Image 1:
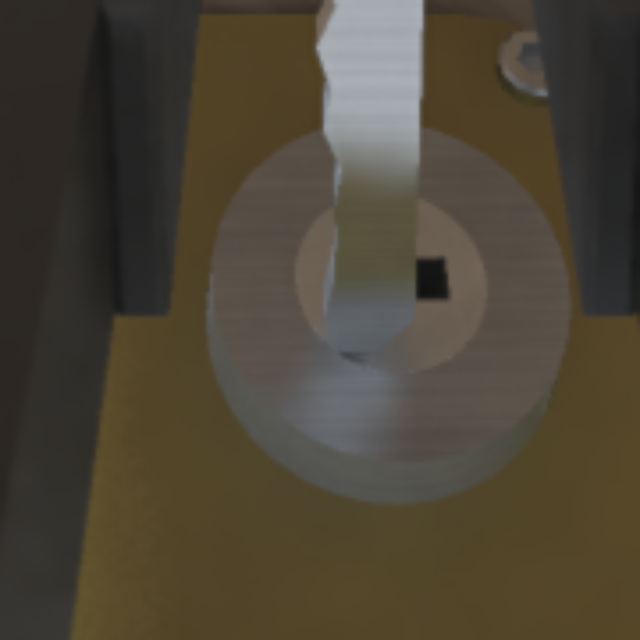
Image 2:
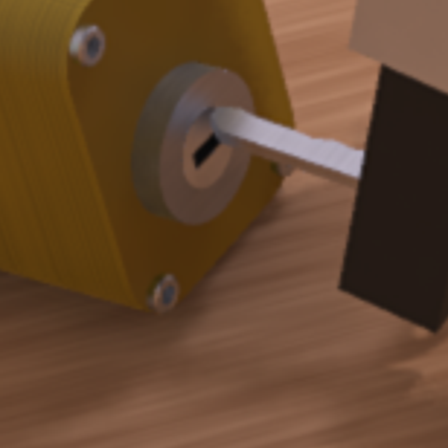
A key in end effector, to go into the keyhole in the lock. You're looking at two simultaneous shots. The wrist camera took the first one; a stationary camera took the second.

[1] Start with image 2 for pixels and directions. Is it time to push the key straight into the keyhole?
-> No. Tilt the key's back end 4° up in the image and 11° toward the camera, pivoting on its tip. Twist it 4° counterclockwise, as seen from its back end. Shift the key 4.8 mm down in the image and 1.2 mm away from the camera. Then guide it straight in.
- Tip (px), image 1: [358, 334]
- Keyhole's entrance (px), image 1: [391, 279]
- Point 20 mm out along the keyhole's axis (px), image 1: [424, 104]
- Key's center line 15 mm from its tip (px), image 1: [360, 169]
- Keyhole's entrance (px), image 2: [208, 147]
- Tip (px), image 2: [214, 117]
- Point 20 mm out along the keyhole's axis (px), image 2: [315, 175]
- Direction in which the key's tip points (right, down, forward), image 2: [-0.92, -0.31, 0.23]
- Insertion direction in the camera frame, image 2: [-0.89, -0.22, 0.40]
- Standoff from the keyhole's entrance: 0.5 mm
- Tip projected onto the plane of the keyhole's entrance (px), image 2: [211, 116]
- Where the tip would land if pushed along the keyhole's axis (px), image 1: [357, 338]
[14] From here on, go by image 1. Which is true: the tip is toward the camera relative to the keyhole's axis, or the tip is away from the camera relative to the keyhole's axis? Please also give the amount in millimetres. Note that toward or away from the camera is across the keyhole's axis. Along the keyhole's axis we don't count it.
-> Toward, 4.7 mm
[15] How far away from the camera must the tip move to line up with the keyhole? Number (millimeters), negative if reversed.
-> 4.7
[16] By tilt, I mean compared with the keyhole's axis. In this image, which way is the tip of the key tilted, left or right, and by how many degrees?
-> Right, 7 degrees
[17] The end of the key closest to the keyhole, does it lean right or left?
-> It leans right.
